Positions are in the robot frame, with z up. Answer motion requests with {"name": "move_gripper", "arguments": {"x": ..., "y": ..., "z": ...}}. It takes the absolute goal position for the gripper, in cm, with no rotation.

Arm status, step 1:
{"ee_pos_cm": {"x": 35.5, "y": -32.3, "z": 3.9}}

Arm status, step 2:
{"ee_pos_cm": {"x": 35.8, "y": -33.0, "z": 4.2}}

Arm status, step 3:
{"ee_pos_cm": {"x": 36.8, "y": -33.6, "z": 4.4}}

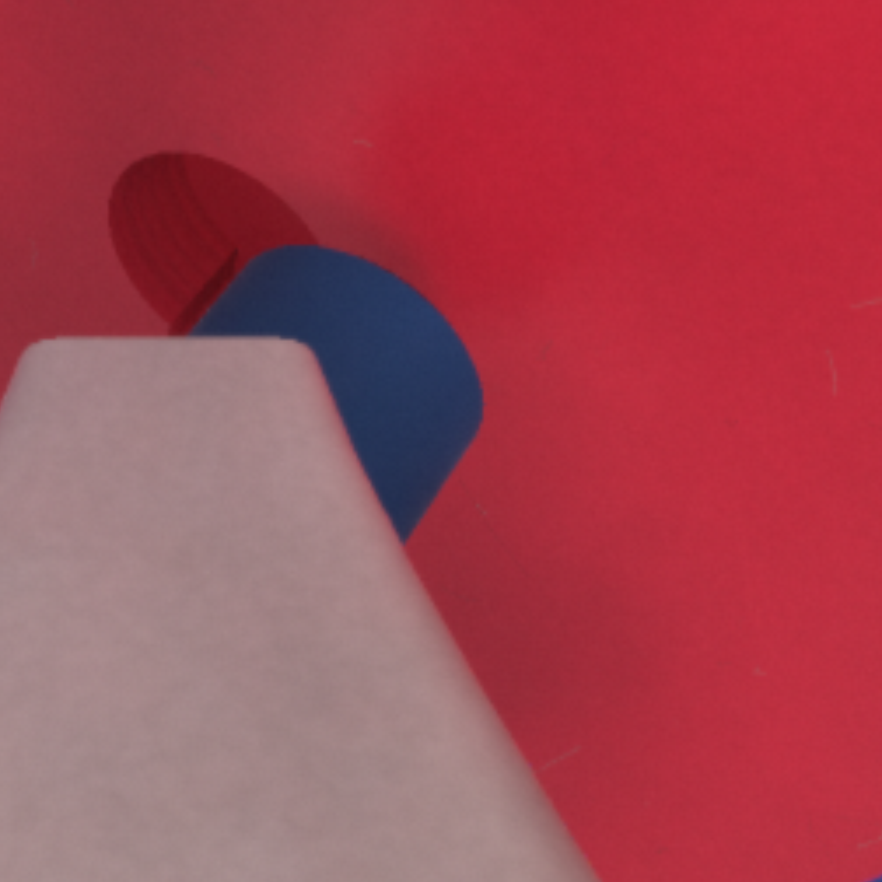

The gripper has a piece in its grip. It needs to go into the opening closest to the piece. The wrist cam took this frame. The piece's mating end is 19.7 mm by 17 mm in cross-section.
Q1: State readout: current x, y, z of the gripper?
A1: {"x": 36.8, "y": -33.6, "z": 4.4}

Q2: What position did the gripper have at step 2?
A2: {"x": 35.8, "y": -33.0, "z": 4.2}

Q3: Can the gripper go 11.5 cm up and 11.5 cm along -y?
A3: {"name": "move_gripper", "arguments": {"x": 36.8, "y": -45.1, "z": 15.9}}
